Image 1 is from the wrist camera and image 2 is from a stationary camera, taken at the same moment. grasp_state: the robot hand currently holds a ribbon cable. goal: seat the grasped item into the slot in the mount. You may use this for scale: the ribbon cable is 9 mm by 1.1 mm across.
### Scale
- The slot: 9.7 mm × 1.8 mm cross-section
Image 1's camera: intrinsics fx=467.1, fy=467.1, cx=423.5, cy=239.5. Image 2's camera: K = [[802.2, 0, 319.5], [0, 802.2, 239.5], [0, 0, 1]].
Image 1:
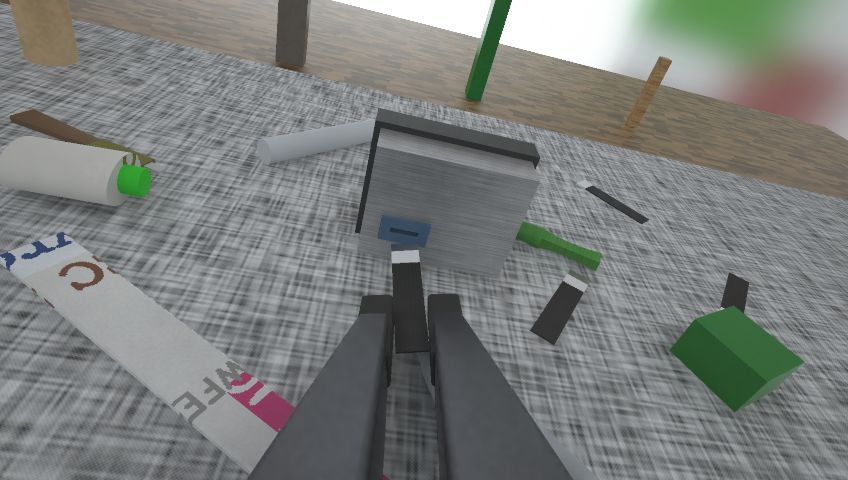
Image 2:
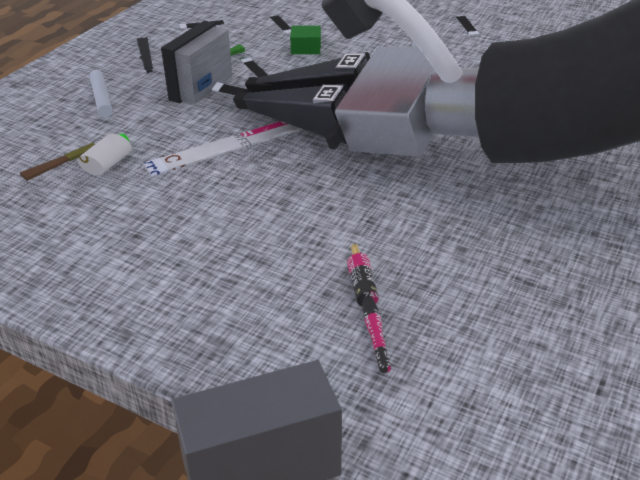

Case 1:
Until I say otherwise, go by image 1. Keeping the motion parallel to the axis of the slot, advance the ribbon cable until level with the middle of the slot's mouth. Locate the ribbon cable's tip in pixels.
x=404, y=238
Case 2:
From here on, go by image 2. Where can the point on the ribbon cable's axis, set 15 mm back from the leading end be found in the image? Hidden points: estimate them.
x=226, y=88
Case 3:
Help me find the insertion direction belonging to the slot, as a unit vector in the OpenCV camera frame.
[-0.87, -0.30, 0.39]
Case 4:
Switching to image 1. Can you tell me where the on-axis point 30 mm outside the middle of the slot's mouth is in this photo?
x=399, y=292
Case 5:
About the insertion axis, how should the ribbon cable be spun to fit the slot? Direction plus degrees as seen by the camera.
CW 14°
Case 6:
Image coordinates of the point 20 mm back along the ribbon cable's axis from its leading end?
x=407, y=284
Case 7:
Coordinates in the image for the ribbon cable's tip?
x=404, y=244
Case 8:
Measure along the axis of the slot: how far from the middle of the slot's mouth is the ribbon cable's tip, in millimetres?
4 mm
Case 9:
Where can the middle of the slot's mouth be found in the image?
x=403, y=232
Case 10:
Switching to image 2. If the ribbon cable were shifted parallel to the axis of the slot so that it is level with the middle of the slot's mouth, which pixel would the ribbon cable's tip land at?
x=206, y=84
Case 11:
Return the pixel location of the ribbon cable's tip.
x=210, y=85
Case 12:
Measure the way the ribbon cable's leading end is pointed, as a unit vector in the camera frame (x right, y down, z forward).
[-0.91, -0.25, 0.32]
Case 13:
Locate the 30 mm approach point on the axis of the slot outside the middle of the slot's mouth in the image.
x=236, y=90
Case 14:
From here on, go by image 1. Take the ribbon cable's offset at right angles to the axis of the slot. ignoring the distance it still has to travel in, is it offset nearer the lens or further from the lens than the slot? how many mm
further from the lens, 2 mm
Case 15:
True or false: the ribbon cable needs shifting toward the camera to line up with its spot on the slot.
True
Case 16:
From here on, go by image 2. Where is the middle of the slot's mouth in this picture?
x=205, y=82
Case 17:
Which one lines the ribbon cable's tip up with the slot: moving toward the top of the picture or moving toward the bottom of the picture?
Up
